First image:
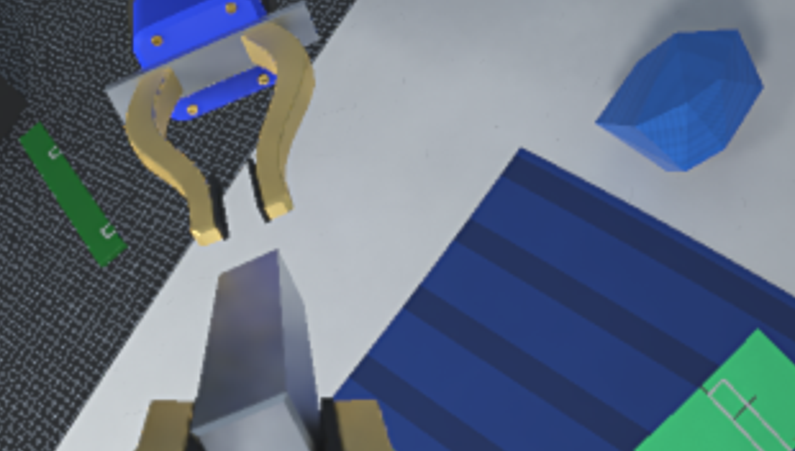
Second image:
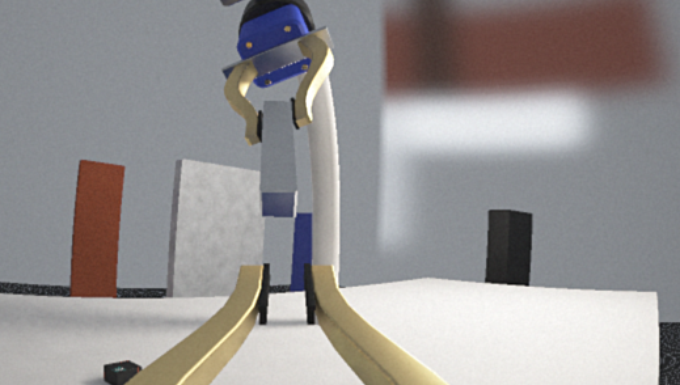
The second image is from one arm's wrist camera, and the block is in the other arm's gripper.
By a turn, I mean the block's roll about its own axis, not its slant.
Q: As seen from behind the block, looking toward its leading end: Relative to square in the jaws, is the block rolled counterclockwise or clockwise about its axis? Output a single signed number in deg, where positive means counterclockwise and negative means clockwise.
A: 24.8

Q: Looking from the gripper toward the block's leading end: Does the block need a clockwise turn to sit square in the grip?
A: yes
